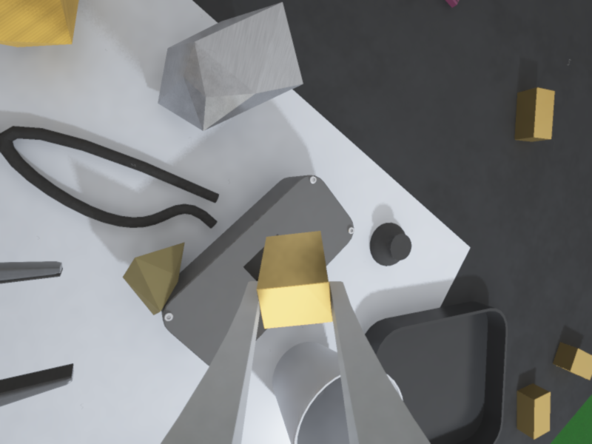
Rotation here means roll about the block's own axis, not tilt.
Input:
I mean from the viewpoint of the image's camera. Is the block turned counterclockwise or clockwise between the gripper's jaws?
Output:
Counterclockwise

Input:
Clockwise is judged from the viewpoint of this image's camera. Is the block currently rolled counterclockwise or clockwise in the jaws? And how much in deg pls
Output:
Counterclockwise, 7°

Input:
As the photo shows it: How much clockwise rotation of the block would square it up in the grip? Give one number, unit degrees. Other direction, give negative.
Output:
7

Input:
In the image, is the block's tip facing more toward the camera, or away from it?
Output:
Away

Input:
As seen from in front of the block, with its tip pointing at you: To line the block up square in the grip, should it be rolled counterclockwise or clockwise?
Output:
Counterclockwise
